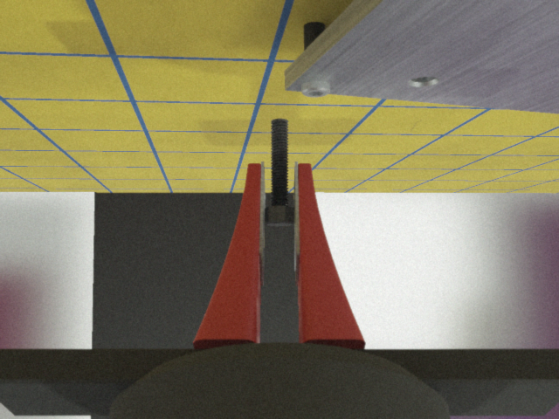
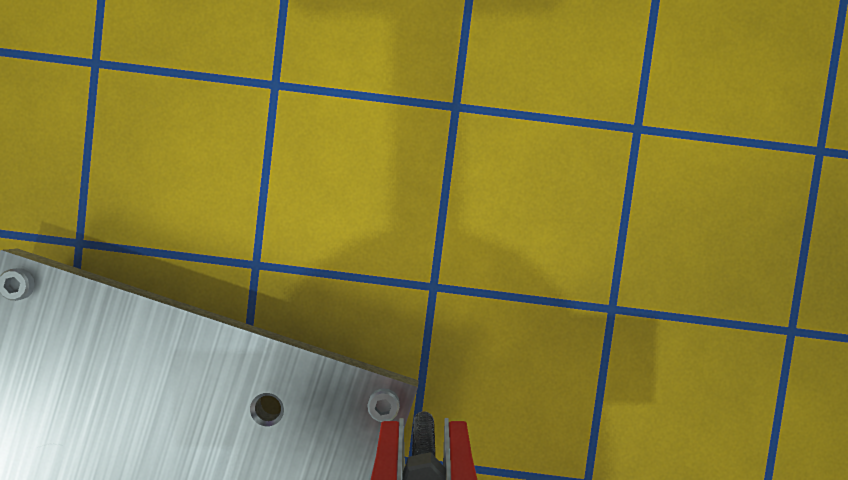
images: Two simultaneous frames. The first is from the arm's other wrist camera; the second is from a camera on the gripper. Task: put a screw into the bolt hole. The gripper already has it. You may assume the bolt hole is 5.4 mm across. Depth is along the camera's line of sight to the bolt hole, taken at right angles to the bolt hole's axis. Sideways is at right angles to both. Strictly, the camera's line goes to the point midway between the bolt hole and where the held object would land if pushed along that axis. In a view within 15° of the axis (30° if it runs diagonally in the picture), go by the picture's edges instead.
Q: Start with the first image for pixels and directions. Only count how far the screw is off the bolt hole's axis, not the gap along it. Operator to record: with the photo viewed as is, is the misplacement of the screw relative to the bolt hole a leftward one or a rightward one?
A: Leftward
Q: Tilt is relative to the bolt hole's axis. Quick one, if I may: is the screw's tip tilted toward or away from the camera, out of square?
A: Away
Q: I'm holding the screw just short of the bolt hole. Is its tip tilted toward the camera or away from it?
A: Away from the camera.
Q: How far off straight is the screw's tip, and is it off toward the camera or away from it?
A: 2°, away from the camera
